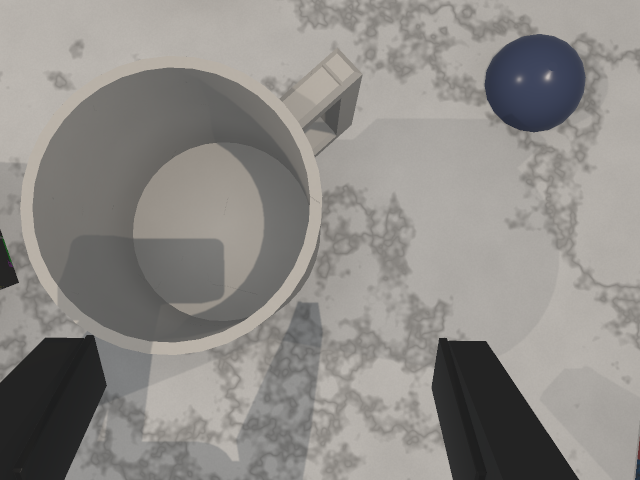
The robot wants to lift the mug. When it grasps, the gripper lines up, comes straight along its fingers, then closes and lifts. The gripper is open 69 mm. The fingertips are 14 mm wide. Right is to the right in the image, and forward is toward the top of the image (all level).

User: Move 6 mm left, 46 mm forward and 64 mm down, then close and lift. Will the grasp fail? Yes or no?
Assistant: No

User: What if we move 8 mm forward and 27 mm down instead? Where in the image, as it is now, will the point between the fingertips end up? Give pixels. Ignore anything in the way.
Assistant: (277, 313)

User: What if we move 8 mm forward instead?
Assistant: (268, 320)

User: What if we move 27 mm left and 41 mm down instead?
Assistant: (183, 341)
